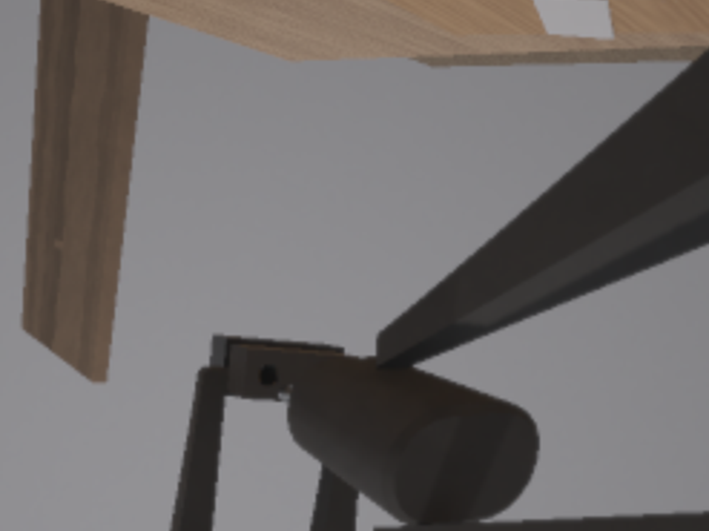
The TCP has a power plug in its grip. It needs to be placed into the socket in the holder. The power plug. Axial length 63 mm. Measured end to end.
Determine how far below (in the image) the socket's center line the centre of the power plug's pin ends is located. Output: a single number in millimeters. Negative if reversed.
+1.6

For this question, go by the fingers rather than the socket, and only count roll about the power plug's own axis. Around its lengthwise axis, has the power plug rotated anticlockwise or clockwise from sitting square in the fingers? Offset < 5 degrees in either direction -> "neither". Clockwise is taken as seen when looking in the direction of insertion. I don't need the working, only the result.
anticlockwise

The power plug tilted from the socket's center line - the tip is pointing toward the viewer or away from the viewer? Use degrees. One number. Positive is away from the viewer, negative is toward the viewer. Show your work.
If it were straight, the power plug would be seen about 23° from end-on
It's seen about 28° from end-on
Its rear end leans 28 - 23 = 5° away from the viewer, so its tip points toward the viewer
=> -5

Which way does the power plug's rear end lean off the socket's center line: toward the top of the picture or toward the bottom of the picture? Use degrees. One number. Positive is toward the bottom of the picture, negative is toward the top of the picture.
+4

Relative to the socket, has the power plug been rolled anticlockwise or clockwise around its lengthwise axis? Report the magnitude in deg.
6 degrees anticlockwise

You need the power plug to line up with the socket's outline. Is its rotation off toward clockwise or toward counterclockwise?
It's off toward counterclockwise.

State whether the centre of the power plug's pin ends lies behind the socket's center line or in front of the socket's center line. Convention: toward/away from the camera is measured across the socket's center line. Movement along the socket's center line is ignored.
behind
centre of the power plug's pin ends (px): [320, 391]
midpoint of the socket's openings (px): [303, 378]
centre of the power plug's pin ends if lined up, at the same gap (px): [309, 380]
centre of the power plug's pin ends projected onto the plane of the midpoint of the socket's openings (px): [314, 388]
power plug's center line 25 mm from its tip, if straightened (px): [362, 405]
